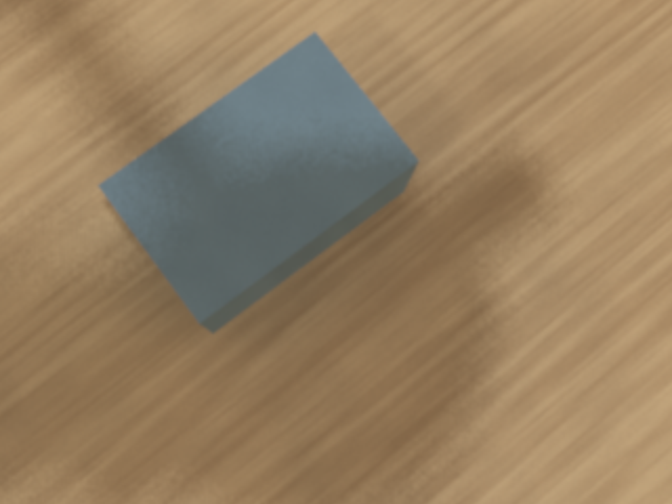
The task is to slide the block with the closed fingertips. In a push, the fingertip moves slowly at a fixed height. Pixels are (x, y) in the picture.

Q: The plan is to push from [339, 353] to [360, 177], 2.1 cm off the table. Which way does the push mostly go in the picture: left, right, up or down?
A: up

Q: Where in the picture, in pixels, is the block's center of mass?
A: [262, 188]

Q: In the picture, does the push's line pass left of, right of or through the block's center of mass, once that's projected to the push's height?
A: Right of it

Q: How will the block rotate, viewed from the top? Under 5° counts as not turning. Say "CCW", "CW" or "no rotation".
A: CCW
